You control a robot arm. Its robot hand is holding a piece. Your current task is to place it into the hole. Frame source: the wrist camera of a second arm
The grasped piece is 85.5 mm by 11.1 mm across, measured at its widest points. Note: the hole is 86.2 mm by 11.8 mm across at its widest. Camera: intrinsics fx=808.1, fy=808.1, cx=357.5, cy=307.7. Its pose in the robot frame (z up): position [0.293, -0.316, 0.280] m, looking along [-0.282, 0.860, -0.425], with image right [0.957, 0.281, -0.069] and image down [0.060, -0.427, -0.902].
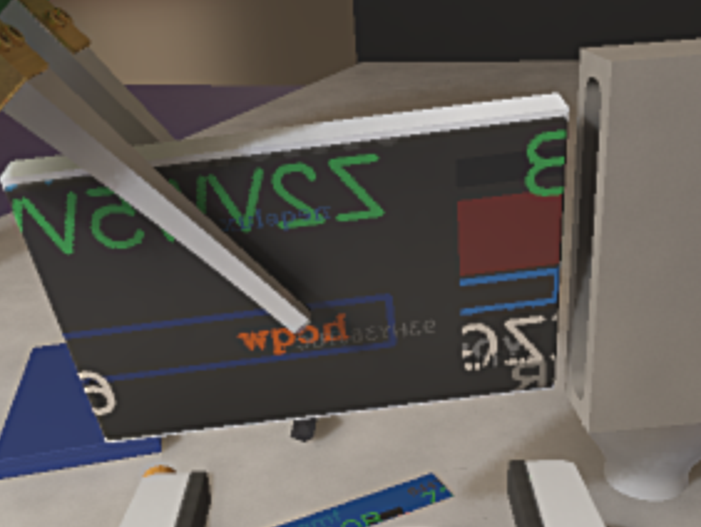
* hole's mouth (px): (584, 250)
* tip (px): (555, 257)
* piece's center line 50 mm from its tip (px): (365, 280)
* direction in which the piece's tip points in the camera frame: [0.99, -0.12, -0.01]
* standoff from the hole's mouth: 6.3 mm
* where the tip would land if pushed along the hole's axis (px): (579, 255)
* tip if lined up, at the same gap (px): (560, 252)

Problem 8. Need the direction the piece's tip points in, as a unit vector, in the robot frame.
[0.95, 0.32, 0.05]

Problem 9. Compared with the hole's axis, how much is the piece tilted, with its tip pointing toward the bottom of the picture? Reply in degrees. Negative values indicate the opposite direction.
-2

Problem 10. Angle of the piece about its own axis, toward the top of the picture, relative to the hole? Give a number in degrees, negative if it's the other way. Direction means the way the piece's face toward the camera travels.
-11

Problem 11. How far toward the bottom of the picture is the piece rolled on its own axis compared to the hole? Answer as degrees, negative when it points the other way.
11

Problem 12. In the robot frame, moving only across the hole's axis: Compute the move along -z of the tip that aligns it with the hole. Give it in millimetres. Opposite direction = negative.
-2.7

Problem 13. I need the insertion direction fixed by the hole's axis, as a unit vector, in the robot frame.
[0.94, 0.34, 0.00]

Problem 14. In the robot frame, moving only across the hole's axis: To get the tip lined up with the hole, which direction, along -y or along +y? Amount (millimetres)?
-y, 3.5 mm

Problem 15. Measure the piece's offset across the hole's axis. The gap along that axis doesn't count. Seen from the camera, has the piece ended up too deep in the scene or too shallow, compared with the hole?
Too deep

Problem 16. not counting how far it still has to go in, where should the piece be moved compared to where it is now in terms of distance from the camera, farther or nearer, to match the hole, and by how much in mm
nearer, 4.5 mm

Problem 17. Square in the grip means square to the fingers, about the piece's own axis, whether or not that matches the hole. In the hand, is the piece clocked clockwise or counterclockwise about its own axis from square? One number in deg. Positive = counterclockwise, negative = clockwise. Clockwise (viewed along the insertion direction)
-11

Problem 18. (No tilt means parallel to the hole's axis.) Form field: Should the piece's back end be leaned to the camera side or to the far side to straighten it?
The back end should be leaned 2° to the camera side.

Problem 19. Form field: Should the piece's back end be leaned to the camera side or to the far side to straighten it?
The back end should be leaned 2° to the camera side.

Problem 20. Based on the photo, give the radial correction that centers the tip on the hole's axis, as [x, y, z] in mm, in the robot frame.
[1.3, -3.5, 2.7]
